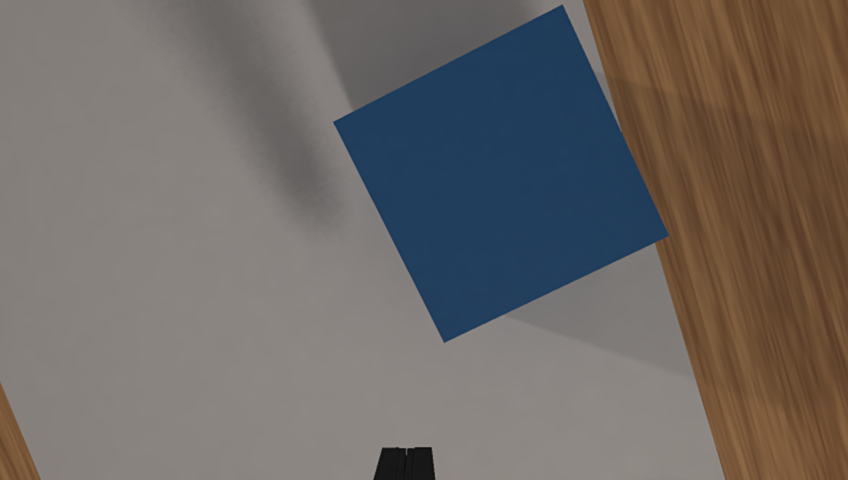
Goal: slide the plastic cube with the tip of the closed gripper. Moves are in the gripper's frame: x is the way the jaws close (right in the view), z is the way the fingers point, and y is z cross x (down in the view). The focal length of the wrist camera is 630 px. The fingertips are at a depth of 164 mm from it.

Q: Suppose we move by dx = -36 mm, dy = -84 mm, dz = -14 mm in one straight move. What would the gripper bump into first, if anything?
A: Nothing

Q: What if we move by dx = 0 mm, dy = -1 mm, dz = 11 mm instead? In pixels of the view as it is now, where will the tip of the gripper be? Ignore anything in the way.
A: (409, 439)

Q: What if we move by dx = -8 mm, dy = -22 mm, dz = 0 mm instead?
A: (373, 392)

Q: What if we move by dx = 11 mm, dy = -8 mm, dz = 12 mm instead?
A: (450, 413)
